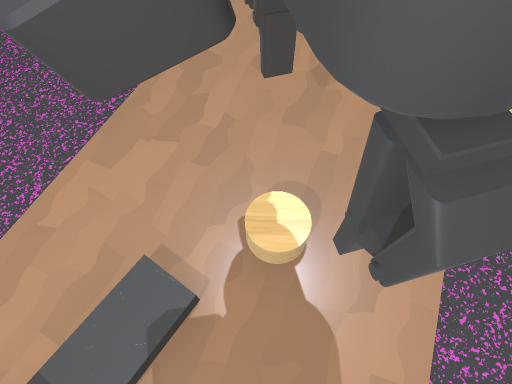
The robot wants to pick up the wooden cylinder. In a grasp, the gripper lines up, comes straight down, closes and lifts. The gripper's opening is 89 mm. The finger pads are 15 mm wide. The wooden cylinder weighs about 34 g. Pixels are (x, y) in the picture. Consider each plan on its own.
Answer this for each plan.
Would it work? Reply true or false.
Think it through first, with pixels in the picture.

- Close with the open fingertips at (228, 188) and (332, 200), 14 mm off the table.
Way in: clear.
The fingers overlap it by 15 mm from their tips.
They only catch its edge, so the first finger pushes it aside.
Answer: false

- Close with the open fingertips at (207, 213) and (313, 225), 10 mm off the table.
Way in: clear.
The fingers overlap it by 18 mm from their tips.
Width at the pads: 50 mm
Once gripped, the pads press on it head-on.
Weight: about 34 g
Center of mass: (277, 227), 7 mm horizontally from the middle of where it's gripped
The pads can hold that.
Answer: true

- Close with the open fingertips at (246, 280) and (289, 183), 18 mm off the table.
Way in: clear.
The fingers overlap it by 10 mm from their tips.
Width at the pads: 50 mm
Once gripped, the pads press on it head-on.
Weight: about 34 g
Center of mass: (277, 227), 4 mm horizontally from the middle of where it's gripped
The pads can hold that.
Answer: true

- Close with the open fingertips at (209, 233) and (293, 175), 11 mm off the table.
Way in: clear.
The fingers overlap it by 17 mm from their tips.
They meet a corner or a slope.
That's too steep for friction to hold.
Answer: false

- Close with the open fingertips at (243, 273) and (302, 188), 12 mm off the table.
Way in: clear.
The fingers overlap it by 17 mm from their tips.
Width at the pads: 50 mm
Once gripped, the pads press on it head-on.
Weight: about 34 g
Center of mass: (277, 227), 2 mm horizontally from the middle of where it's gripped
The pads can hold that.
Answer: true
